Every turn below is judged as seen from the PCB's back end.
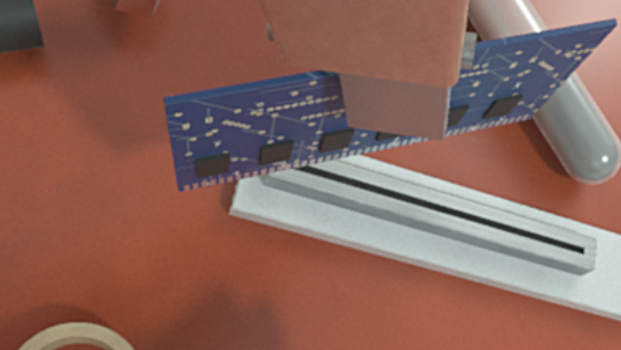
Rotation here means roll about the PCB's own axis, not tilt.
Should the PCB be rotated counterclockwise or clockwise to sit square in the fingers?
clockwise
